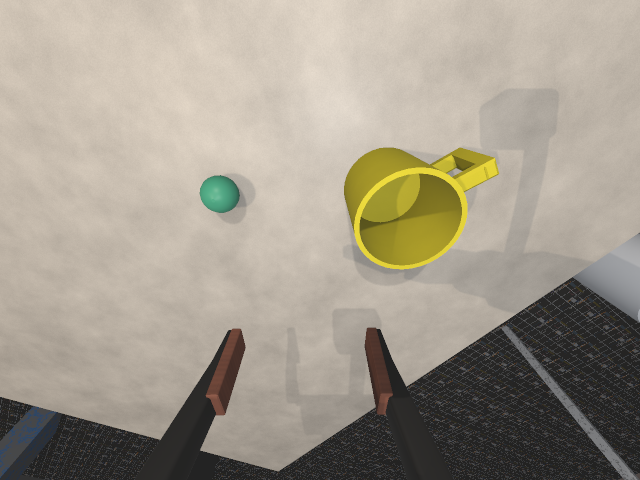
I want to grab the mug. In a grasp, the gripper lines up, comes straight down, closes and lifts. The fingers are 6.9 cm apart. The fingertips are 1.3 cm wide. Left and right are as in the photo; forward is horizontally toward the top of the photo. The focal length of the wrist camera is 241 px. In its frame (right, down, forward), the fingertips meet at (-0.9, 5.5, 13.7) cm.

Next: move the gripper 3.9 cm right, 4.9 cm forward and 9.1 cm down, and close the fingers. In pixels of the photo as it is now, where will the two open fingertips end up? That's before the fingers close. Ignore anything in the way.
(314, 201) and (401, 200)

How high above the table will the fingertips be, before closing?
3.7 cm

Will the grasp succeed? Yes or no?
Yes
